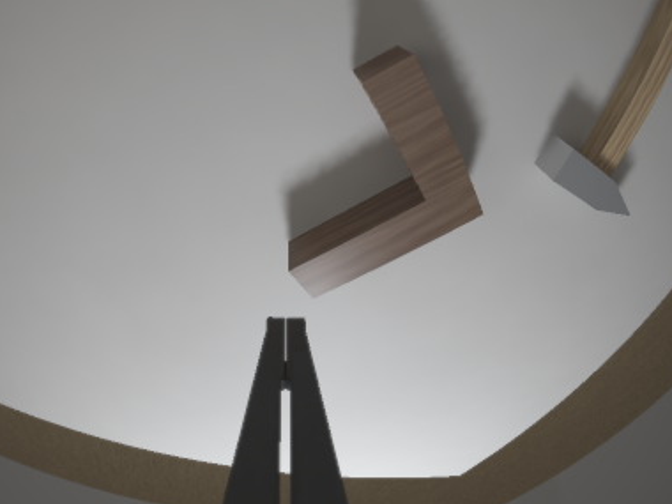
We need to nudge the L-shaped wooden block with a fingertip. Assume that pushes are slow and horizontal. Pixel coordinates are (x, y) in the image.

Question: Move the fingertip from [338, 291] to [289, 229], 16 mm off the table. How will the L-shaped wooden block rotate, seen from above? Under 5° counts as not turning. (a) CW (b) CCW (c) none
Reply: a

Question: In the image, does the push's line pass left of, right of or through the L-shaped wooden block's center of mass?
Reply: Left of it

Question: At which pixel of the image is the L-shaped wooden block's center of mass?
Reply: [393, 190]

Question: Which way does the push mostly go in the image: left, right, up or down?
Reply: up
